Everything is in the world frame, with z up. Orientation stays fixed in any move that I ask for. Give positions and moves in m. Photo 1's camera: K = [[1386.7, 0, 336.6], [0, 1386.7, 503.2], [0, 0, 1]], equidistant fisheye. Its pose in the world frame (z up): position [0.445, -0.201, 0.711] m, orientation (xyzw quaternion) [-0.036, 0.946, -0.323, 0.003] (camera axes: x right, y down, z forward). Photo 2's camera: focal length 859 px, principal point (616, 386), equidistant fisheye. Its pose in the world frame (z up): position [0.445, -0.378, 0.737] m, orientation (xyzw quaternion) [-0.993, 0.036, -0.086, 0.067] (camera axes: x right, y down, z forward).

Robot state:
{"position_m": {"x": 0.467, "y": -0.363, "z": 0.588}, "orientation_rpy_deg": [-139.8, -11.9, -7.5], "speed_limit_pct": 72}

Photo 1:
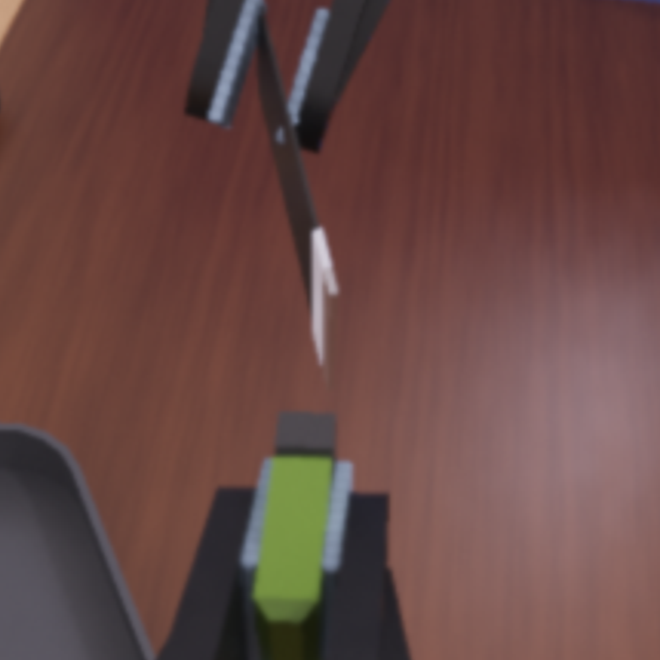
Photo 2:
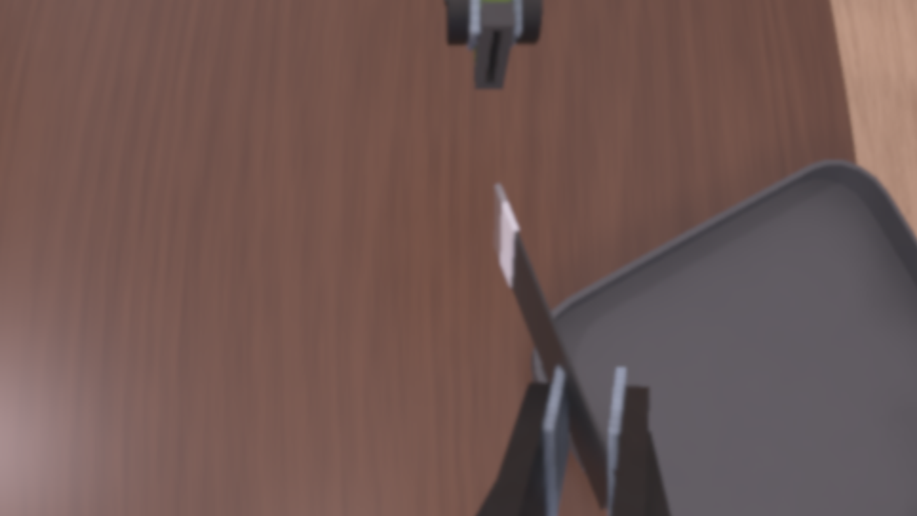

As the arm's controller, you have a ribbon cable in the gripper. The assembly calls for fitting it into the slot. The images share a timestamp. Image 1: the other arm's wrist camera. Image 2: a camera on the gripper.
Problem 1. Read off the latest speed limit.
72%
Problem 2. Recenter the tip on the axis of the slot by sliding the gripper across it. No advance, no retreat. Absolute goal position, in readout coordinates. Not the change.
{"x": 0.467, "y": -0.363, "z": 0.593}
